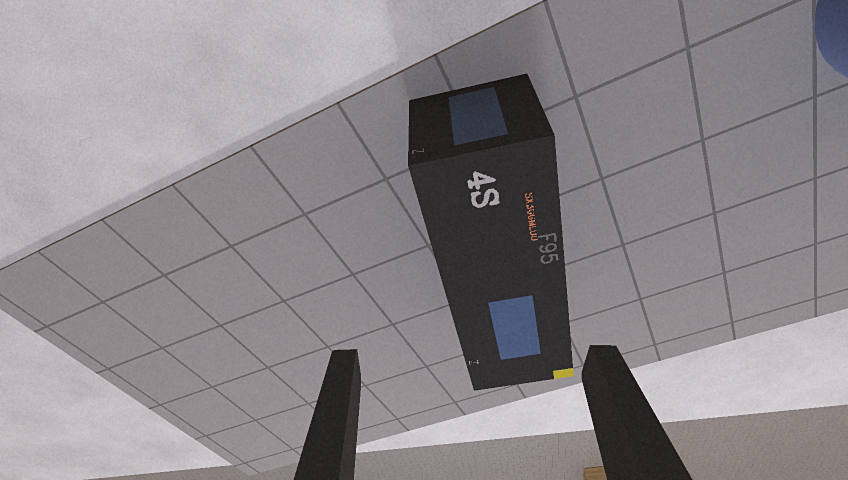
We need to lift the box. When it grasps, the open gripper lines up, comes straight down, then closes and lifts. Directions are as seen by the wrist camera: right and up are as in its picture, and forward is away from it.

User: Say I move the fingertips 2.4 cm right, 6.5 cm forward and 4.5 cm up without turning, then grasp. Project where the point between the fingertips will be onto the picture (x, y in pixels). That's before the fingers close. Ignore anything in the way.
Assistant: (519, 200)

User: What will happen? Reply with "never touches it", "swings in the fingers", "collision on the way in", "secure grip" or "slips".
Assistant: collision on the way in
